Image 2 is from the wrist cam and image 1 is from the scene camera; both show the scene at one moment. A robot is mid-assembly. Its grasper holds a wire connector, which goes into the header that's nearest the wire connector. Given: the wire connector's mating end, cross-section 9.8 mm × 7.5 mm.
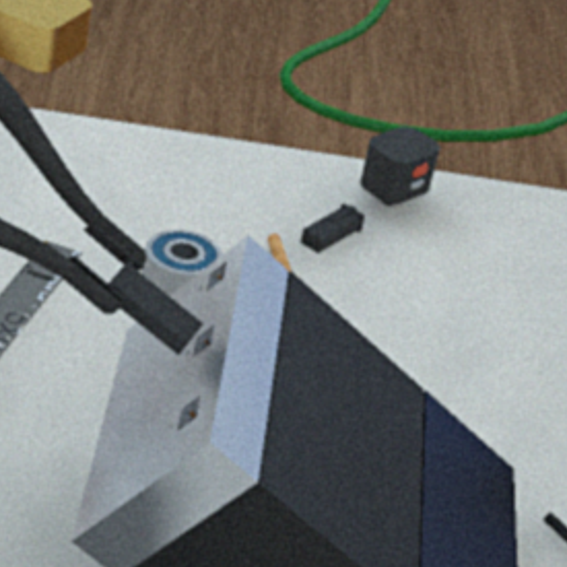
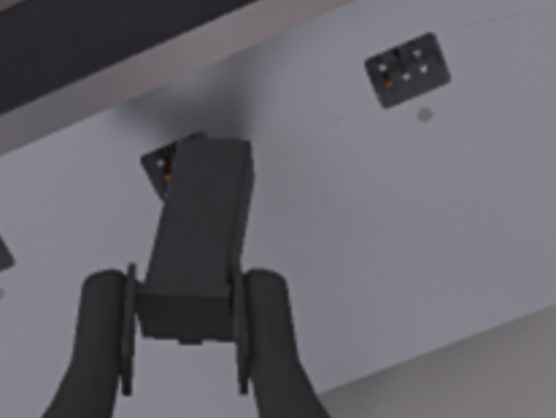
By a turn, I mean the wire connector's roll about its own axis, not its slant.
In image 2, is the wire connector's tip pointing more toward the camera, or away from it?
Away

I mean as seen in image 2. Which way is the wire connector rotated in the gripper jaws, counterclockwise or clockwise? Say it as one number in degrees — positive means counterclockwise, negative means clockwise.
6

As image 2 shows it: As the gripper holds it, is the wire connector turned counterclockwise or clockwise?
Counterclockwise

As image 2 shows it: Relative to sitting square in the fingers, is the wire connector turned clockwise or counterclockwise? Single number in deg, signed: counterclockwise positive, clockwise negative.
6
